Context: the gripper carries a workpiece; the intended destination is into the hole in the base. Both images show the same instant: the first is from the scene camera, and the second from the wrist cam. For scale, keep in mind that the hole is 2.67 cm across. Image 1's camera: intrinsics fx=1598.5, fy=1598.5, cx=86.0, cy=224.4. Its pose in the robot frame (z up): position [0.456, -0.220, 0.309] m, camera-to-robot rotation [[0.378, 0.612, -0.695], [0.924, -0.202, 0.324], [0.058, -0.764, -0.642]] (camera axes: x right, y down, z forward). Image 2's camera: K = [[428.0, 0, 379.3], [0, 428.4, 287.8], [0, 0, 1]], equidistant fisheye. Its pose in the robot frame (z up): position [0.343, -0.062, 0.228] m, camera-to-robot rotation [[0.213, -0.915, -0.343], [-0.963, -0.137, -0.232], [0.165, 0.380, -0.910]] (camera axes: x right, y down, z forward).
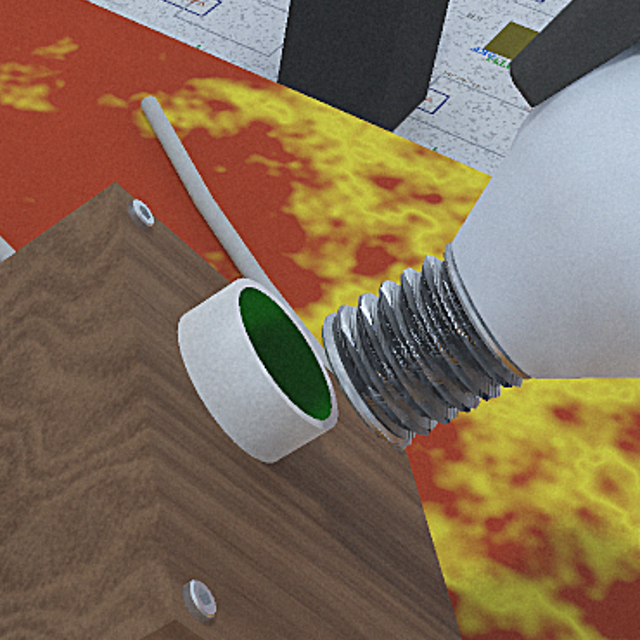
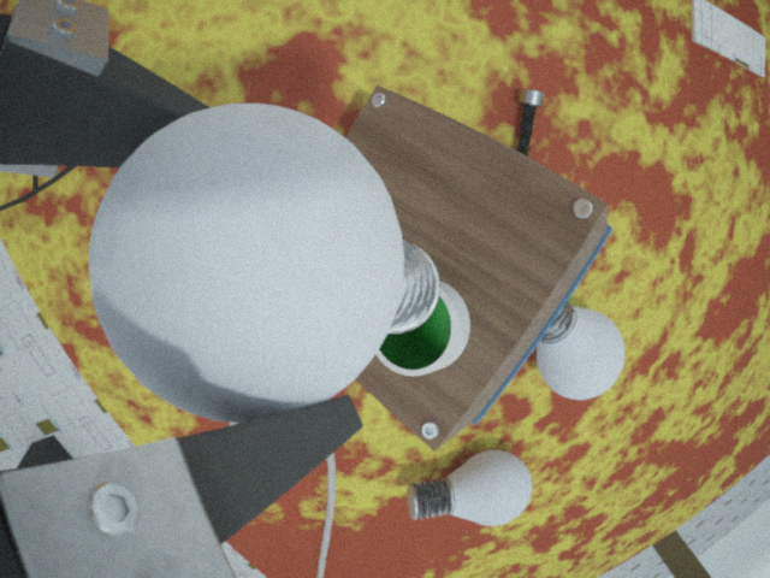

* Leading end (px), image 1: x=362, y=381
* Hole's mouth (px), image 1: x=285, y=352
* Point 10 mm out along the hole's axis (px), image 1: x=332, y=323
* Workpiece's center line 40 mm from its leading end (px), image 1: x=574, y=264
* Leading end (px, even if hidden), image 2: x=399, y=287
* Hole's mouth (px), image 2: x=410, y=326
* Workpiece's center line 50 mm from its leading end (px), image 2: x=276, y=268
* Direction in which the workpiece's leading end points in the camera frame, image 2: [0.49, 0.07, 0.87]
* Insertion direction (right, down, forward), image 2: [0.50, 0.04, 0.87]
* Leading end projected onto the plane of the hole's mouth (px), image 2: x=414, y=288
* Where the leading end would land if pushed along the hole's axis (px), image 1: x=314, y=410

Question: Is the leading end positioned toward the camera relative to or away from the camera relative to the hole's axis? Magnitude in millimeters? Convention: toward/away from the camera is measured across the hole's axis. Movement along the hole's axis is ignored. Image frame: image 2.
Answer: Toward, 1.6 mm

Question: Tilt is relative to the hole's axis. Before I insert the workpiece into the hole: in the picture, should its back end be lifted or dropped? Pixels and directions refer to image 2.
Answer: Dropped
